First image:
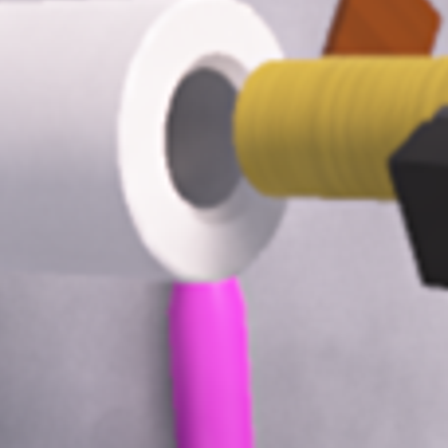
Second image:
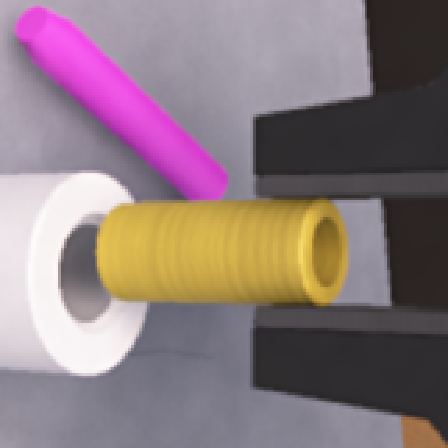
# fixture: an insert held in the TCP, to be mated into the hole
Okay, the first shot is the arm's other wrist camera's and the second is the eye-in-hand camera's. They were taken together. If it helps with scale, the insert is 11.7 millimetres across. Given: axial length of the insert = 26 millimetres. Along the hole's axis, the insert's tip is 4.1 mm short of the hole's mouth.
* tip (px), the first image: (275, 128)
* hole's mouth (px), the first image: (218, 138)
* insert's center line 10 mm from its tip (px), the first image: (376, 129)
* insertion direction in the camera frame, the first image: [-0.85, -0.01, 0.52]
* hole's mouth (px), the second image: (96, 273)
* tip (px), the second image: (126, 252)
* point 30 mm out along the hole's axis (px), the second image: (320, 277)
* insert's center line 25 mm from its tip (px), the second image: (314, 252)
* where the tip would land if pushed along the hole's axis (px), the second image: (98, 251)
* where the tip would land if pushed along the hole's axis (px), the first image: (236, 128)
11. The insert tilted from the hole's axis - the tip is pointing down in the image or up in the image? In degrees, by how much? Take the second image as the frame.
down, 0.3°
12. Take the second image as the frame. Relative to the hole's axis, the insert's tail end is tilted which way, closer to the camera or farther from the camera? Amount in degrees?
farther, 0.3°
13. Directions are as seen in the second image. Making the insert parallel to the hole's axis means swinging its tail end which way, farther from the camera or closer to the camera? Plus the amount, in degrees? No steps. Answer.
closer, 0.3°
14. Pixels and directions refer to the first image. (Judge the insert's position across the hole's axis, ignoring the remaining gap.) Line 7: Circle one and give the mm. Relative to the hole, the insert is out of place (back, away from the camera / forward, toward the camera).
Back, away from the camera, 2.5 mm
